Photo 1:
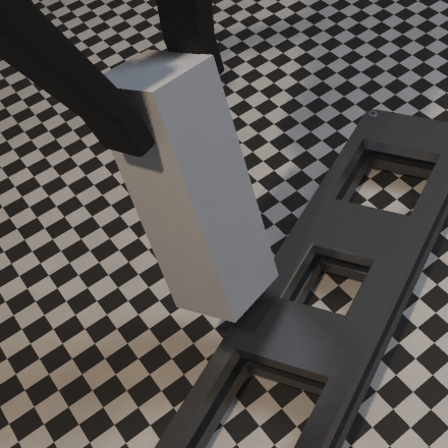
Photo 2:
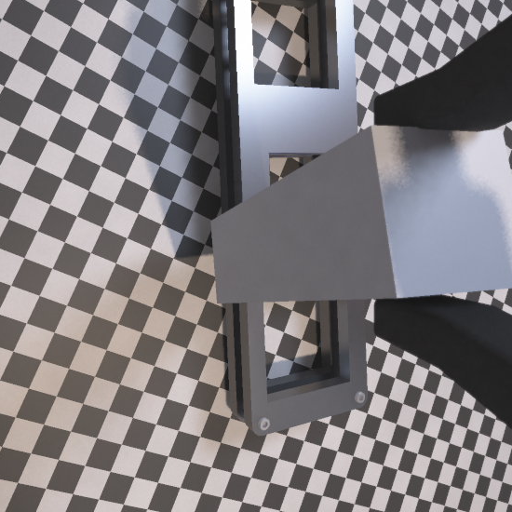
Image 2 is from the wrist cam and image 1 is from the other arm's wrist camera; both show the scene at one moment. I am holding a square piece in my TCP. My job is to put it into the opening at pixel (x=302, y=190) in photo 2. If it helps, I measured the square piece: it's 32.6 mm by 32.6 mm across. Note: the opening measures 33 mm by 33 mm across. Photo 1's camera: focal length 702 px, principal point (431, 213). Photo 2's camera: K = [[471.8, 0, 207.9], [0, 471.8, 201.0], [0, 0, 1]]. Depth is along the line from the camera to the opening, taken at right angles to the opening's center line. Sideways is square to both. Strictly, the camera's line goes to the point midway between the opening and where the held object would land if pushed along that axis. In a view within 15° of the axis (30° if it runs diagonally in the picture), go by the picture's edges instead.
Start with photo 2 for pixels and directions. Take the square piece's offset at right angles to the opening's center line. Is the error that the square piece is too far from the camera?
No
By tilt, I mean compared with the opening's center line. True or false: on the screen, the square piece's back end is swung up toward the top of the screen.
True
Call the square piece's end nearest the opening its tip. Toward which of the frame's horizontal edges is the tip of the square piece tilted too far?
Toward the bottom edge
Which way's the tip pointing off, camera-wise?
Away from the camera.
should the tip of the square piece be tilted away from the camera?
no
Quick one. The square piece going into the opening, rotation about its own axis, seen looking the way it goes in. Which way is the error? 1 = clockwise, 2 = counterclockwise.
1
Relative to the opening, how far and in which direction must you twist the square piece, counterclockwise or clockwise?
Twist it 3° counterclockwise.
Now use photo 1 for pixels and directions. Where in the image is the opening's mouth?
(328, 277)
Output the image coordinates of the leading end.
(228, 291)
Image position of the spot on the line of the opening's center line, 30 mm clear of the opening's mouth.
(315, 237)
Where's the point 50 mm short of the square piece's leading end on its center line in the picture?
(195, 198)
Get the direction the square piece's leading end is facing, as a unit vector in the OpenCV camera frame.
[0.11, 0.82, 0.56]
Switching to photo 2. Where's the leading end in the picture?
(251, 259)
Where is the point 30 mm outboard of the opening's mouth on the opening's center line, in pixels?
(346, 188)
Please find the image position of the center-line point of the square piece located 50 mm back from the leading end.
(312, 243)
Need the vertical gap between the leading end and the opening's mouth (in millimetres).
12.1 mm
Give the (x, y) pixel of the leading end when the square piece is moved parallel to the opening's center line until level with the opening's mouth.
(238, 256)
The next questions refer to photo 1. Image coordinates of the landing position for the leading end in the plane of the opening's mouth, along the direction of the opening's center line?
(236, 306)
